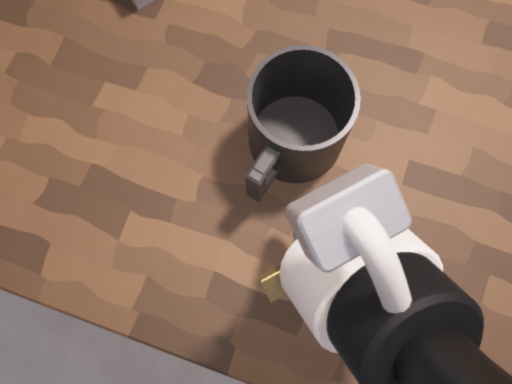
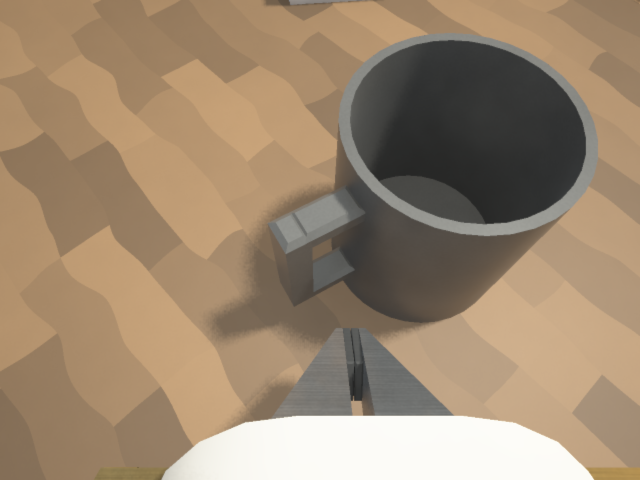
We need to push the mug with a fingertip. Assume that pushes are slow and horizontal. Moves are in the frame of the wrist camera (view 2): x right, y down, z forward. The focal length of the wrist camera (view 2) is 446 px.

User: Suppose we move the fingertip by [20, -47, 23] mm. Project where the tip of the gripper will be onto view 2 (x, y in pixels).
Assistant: [398, 203]

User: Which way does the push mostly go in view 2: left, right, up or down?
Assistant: up

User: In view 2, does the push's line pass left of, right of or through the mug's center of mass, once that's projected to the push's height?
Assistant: Left of it

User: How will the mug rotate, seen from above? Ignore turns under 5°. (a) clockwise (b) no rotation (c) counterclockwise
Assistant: a
